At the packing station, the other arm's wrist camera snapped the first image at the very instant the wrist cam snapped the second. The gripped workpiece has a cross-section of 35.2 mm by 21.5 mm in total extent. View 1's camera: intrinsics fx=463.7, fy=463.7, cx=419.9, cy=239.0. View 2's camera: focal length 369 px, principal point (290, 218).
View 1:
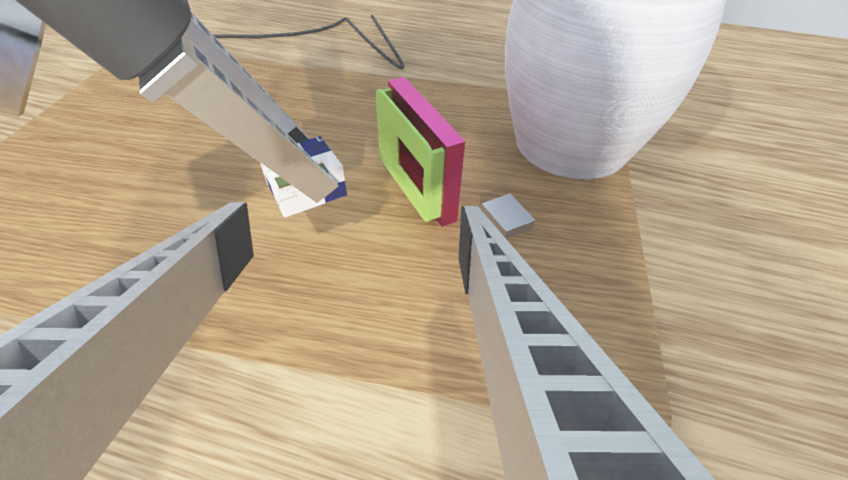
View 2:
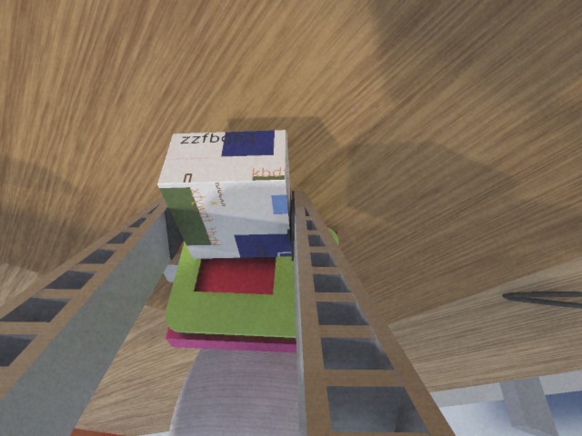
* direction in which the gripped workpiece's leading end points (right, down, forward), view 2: [0.05, 0.62, 0.79]
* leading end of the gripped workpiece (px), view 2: (244, 233)
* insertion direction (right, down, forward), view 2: [0.01, 0.61, 0.79]
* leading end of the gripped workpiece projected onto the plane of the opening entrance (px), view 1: (401, 145)
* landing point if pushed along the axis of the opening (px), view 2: (254, 288)
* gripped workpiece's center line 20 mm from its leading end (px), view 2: (235, 197)

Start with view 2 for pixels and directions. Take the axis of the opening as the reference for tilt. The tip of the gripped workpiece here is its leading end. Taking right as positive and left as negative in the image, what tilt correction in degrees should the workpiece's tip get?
-2°
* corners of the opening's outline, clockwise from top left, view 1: (395, 135), (422, 169), (421, 198), (396, 164)

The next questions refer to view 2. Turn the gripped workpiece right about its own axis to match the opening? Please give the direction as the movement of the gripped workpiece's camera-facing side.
no

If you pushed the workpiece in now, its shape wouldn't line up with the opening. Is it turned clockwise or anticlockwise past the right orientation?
It's turned anticlockwise past it.

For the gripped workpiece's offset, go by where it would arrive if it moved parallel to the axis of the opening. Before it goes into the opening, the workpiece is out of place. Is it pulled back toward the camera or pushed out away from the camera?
Pulled back
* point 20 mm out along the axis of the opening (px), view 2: (230, 247)
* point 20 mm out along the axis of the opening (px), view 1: (379, 175)
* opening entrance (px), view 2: (236, 269)
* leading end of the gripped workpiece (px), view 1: (334, 165)
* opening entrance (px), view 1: (408, 166)
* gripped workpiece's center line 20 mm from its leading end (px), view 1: (302, 175)
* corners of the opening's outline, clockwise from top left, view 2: (202, 247), (276, 250), (272, 293), (192, 290)

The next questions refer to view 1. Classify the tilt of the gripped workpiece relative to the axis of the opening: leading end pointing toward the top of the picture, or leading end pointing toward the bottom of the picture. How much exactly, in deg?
2° up

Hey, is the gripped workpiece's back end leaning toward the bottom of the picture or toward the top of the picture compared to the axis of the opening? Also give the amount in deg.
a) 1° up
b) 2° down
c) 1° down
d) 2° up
b
